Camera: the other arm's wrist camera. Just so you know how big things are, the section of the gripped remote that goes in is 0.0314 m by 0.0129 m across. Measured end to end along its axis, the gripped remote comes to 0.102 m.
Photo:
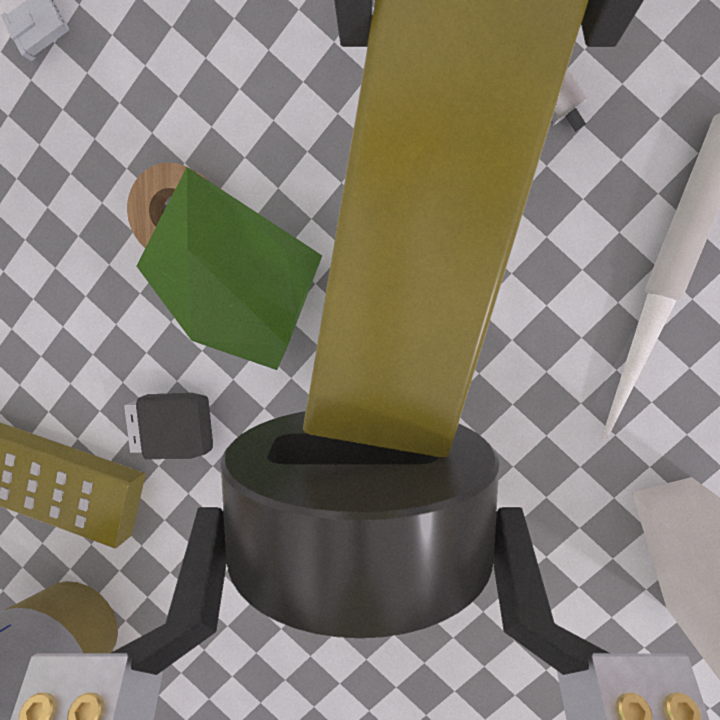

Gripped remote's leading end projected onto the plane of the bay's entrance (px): [375, 447]
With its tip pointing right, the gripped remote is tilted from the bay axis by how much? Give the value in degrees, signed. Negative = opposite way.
-11
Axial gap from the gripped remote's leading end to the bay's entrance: 4.0 mm
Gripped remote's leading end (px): [376, 430]
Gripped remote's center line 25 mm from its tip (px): [401, 324]
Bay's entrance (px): [353, 447]
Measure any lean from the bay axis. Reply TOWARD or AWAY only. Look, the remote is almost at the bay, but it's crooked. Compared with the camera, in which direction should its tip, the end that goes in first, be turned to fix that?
TOWARD
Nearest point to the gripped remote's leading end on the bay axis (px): [353, 430]
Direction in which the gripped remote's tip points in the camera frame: [-0.19, 0.91, 0.38]
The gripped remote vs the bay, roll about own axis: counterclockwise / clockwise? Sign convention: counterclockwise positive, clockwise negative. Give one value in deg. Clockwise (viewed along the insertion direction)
0
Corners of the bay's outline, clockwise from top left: [277, 433], [429, 433], [441, 464], [263, 464]
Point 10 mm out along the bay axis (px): [353, 404]
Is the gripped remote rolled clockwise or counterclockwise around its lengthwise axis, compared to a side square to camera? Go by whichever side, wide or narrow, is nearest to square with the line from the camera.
Counterclockwise
